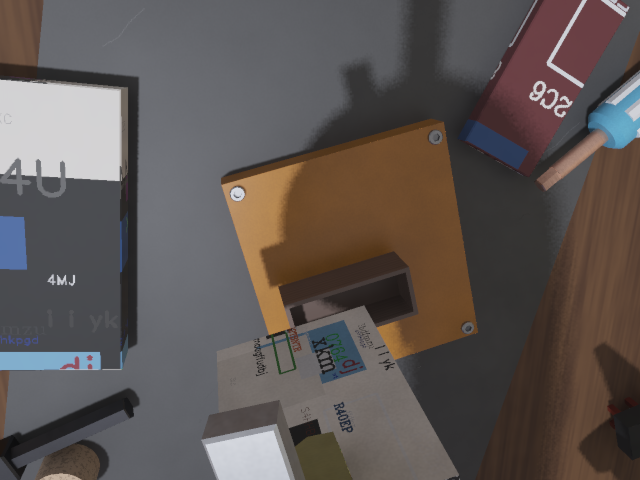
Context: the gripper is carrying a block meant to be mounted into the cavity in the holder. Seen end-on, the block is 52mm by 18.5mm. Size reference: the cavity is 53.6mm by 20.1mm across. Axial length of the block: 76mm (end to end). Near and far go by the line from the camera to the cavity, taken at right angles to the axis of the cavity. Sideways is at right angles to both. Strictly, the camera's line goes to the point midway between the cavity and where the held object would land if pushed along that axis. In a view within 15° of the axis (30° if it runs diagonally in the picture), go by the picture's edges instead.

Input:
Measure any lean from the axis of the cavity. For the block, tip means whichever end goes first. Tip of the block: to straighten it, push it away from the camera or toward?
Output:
Away
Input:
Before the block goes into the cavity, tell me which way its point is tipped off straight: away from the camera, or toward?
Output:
Toward
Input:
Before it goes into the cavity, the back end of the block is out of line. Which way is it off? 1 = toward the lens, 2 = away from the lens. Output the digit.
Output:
2
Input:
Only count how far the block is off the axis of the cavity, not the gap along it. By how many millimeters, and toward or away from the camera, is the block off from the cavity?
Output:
20 mm toward the camera.
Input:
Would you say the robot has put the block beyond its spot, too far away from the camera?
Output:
No
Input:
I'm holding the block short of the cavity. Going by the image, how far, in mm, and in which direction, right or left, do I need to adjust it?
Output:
26 mm, right
